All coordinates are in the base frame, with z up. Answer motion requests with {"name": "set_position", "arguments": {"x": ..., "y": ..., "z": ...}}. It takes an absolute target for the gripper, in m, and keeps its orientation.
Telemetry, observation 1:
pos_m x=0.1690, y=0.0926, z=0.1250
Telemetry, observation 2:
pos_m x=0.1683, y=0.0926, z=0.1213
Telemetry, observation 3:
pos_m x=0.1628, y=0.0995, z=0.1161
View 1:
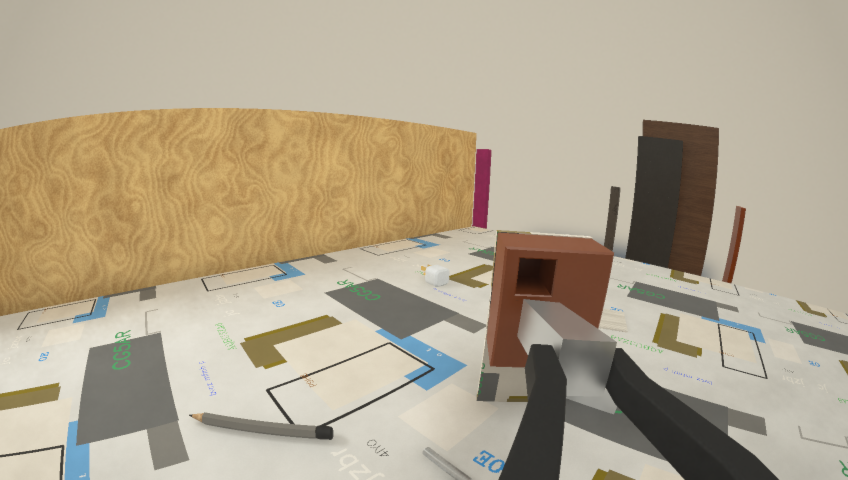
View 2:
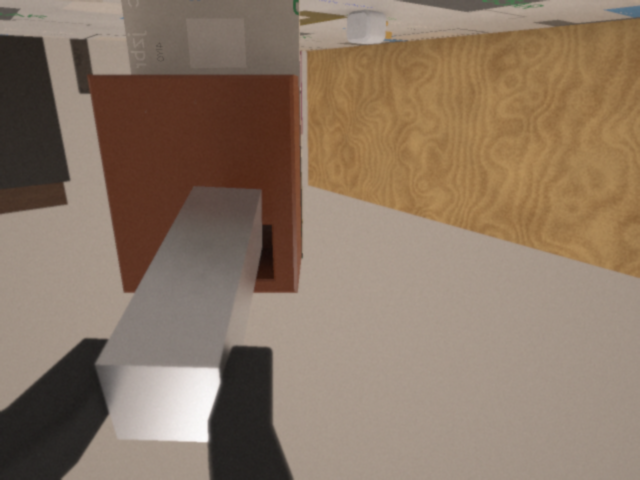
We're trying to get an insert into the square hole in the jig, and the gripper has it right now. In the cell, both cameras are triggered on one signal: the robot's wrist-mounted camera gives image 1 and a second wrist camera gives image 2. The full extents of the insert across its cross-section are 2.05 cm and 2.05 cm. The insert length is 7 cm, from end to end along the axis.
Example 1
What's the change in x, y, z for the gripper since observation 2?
x=-0.0055, y=0.0069, z=-0.0052

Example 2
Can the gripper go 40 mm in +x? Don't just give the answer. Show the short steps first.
Now at x=0.1628, y=0.0995, z=0.1161
Move by x=0.0400, y=0.0000, z=0.0000
x: 0.1628 + 0.0400 = 0.2028
y: 0.0995 + 0.0000 = 0.0995
z: 0.1161 + 0.0000 = 0.1161
So: {"name": "set_position", "arguments": {"x": 0.2028, "y": 0.0995, "z": 0.1161}}
